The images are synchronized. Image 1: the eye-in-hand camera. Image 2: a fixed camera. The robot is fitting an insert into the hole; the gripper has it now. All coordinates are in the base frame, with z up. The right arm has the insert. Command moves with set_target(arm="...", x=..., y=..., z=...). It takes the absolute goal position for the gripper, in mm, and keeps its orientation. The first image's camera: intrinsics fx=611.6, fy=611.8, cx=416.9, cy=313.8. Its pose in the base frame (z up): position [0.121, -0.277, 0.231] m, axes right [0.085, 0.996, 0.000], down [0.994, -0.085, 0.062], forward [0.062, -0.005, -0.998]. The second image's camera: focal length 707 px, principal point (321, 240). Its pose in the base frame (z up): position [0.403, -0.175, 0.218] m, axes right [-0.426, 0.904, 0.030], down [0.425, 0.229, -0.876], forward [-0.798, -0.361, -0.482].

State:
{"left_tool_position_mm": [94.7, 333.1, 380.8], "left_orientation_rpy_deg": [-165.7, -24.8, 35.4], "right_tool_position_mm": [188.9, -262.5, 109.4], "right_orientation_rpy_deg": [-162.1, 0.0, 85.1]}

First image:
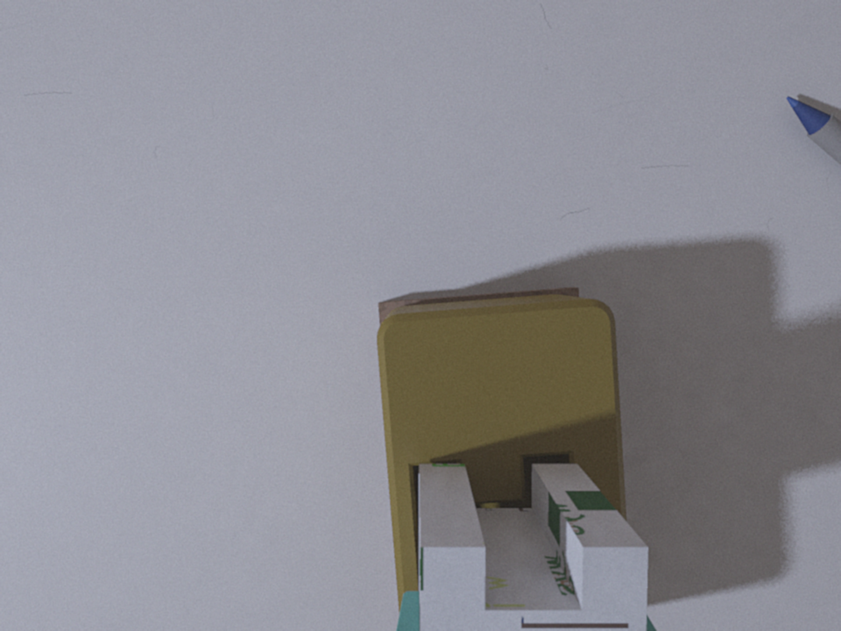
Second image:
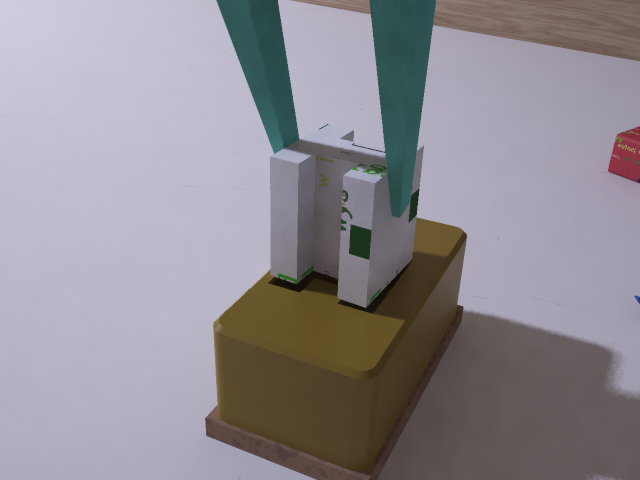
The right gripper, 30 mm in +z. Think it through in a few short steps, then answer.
Now at [188.9, -262.5, 109.4]
Move by [0.0, 0.0, 30.0]
x: 188.9 + 0.0 = 188.9
y: -262.5 + 0.0 = -262.5
z: 109.4 + 30.0 = 139.4
Answer: set_target(arm="right", x=188.9, y=-262.5, z=139.4)
